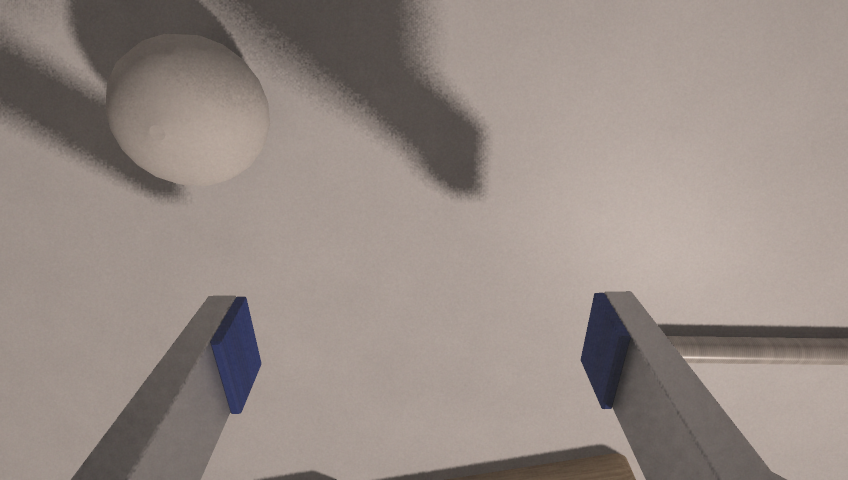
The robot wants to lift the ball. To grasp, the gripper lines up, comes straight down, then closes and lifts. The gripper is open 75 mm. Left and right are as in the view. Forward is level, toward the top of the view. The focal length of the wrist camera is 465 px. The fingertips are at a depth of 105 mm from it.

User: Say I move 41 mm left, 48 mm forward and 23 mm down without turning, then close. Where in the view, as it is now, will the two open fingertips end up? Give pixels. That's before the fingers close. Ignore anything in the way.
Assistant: [63, 93] and [405, 91]

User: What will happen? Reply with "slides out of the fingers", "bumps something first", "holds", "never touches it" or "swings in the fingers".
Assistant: holds
